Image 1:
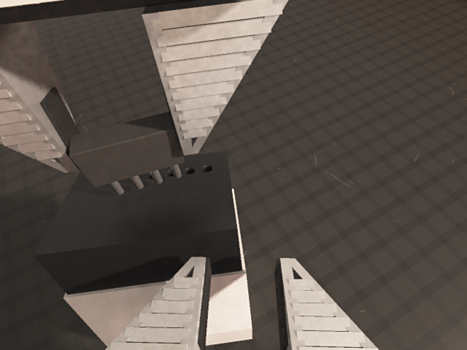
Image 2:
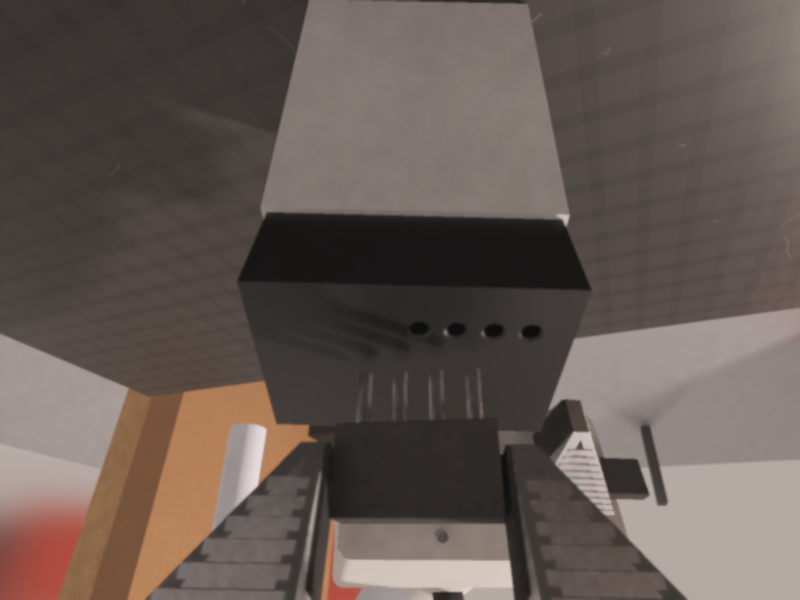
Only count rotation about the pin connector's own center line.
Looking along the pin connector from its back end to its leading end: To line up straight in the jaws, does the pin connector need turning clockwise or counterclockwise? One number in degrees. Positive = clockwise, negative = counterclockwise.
+9
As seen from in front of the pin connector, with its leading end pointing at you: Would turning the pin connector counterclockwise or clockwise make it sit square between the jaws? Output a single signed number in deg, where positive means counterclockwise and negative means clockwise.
+9
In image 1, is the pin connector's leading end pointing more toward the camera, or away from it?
away
